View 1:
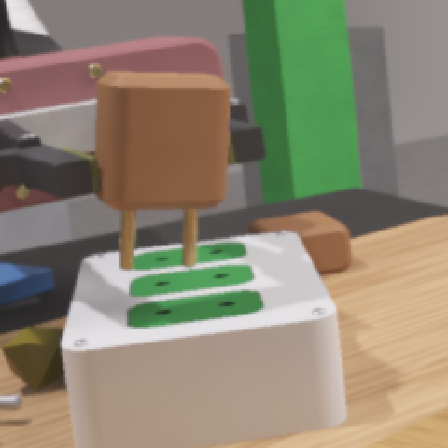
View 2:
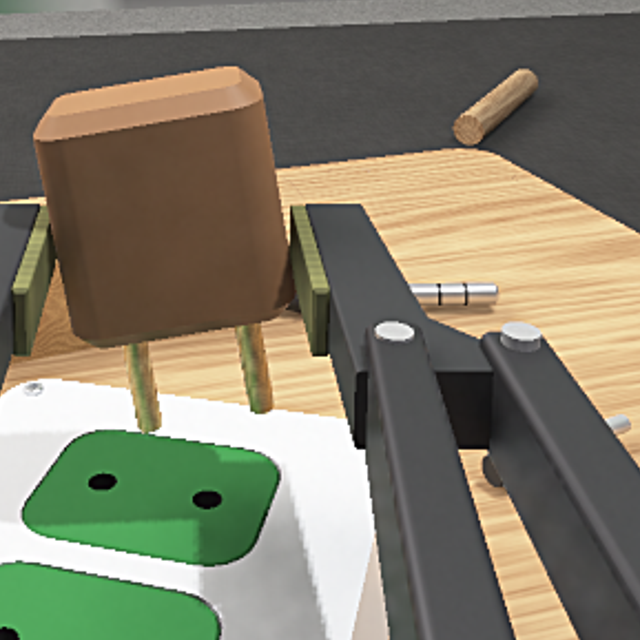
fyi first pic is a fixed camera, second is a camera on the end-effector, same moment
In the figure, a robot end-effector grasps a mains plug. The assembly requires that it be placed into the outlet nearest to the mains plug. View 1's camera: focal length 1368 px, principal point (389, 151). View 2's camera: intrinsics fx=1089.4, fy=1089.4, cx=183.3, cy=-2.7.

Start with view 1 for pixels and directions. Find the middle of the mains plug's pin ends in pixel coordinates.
(158, 268)
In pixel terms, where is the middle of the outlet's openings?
(195, 308)
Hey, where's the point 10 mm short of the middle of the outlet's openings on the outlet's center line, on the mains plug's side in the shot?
(191, 275)
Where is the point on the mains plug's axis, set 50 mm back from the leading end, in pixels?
(163, 99)
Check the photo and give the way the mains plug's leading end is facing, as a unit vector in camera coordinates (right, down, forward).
[-0.05, 0.99, 0.11]
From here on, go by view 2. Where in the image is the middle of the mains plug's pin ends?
(206, 418)
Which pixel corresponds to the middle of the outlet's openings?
(154, 490)
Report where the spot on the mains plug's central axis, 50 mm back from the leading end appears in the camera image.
(153, 133)
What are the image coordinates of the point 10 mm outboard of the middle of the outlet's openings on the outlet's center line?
(151, 436)
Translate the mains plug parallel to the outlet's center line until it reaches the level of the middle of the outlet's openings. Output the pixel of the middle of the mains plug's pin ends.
(209, 494)
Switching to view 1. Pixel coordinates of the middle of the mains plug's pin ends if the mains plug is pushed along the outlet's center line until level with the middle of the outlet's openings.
(163, 313)
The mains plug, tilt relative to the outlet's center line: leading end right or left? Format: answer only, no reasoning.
left
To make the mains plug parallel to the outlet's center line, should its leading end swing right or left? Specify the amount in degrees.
right, 8°
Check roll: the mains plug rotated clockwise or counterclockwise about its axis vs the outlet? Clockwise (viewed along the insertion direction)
counterclockwise
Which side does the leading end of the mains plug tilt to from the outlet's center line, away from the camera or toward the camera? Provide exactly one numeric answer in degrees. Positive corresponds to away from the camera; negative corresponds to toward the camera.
-1
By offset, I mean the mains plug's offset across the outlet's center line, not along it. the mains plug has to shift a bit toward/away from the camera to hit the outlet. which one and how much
away, 1.3 mm
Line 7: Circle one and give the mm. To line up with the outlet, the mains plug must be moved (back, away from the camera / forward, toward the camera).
Back, away from the camera, 1.3 mm
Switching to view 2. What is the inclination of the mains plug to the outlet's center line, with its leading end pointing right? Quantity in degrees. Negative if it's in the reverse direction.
8
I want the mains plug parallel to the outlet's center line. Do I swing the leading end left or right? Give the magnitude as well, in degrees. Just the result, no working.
left, 8°
